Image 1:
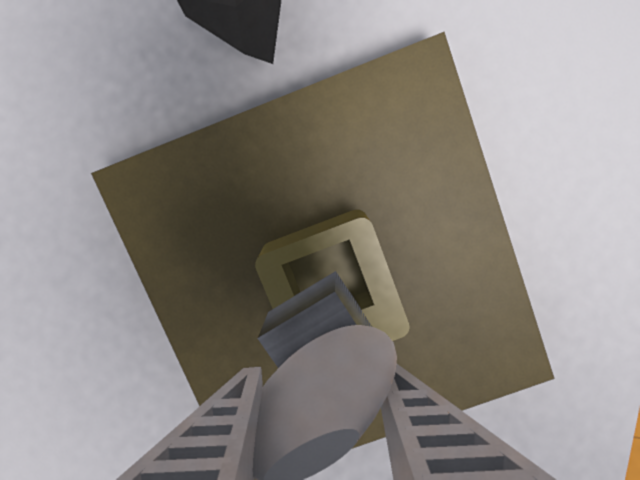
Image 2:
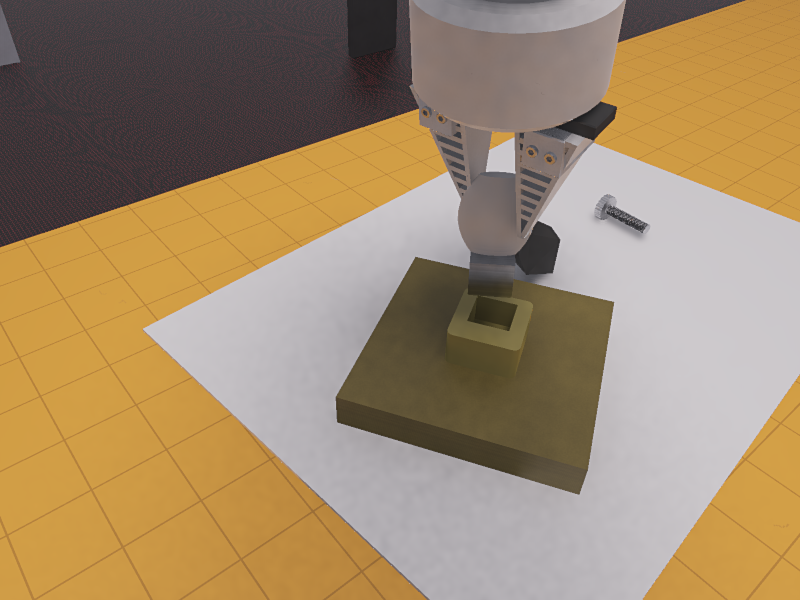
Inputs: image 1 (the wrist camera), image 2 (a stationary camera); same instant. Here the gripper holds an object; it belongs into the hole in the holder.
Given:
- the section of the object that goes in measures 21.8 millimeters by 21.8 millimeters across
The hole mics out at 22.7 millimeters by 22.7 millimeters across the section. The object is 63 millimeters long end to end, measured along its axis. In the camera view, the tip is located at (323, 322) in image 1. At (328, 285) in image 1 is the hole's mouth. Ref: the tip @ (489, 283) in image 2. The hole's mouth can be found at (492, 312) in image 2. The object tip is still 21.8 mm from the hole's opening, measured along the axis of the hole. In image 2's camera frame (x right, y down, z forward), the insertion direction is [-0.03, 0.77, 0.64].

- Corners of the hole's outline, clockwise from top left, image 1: (281, 264), (349, 239), (374, 305), (307, 329)
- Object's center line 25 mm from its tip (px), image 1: (319, 360)
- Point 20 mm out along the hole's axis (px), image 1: (329, 304)
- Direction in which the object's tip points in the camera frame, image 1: [0.04, -0.21, 0.98]
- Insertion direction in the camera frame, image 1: [0.00, -0.20, 0.98]
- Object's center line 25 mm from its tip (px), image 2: (493, 243)
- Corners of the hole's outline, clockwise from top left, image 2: (477, 295), (517, 304), (509, 331), (467, 320)
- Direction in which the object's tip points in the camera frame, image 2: [0.01, 0.78, 0.63]
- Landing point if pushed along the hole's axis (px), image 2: (485, 315)
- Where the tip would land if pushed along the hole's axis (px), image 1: (323, 299)
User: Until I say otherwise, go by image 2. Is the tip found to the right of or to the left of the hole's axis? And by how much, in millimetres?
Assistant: 4 mm left
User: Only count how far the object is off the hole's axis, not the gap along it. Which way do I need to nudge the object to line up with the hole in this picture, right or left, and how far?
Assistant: Right, 4 mm
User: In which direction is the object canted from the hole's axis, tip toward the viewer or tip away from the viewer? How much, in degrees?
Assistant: 0 degrees
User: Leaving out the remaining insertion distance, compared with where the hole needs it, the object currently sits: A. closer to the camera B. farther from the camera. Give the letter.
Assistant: A
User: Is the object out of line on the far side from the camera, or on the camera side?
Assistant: On the camera side, 3 mm.
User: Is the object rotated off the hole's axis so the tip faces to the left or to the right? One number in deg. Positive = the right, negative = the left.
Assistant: +2
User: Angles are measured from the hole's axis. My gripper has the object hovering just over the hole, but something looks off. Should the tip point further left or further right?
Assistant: Further left.
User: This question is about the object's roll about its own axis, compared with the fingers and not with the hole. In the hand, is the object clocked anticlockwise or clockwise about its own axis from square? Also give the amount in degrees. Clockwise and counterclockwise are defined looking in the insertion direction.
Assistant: 30 degrees anticlockwise
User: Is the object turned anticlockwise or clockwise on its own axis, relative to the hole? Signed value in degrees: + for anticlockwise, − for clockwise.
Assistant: +12
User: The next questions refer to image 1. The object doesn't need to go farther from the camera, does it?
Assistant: No, it doesn't.
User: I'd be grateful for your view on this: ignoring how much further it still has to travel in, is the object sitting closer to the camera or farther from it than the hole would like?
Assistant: farther
